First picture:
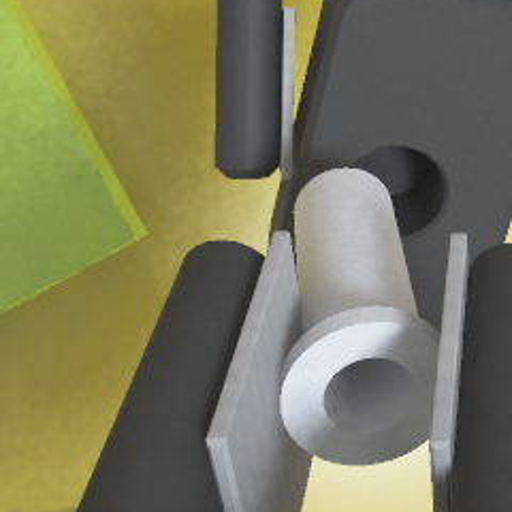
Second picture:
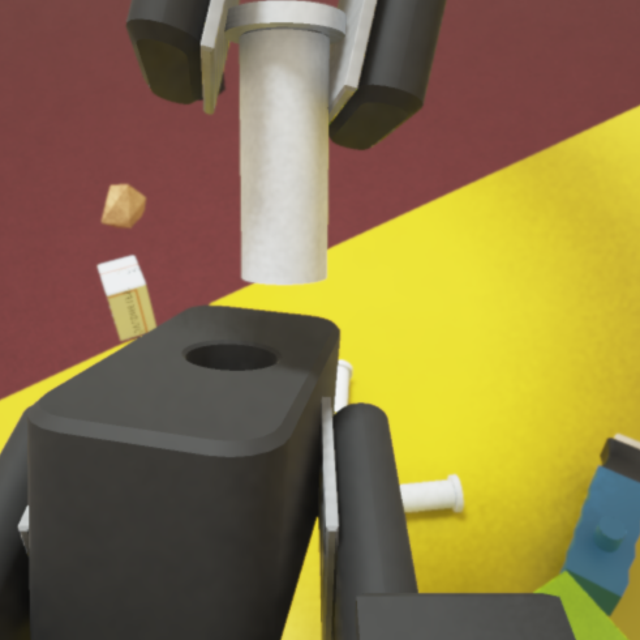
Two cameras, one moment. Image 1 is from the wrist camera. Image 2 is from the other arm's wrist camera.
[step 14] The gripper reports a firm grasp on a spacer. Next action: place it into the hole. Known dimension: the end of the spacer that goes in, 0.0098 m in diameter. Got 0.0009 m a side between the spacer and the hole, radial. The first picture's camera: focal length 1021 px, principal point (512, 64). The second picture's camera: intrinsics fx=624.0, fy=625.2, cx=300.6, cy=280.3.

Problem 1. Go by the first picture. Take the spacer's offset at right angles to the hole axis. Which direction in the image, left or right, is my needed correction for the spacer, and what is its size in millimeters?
Right, 5.5 mm

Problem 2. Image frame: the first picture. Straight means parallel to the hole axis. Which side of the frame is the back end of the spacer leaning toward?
Right

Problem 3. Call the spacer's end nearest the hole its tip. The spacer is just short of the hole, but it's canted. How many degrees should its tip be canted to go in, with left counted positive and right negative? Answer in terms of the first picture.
-3°

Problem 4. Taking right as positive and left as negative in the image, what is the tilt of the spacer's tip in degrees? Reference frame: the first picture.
-3°

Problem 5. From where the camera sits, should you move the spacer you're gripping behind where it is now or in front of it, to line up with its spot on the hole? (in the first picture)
Behind

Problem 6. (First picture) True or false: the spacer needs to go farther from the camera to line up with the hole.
True

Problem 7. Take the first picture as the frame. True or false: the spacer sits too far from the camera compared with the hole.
False
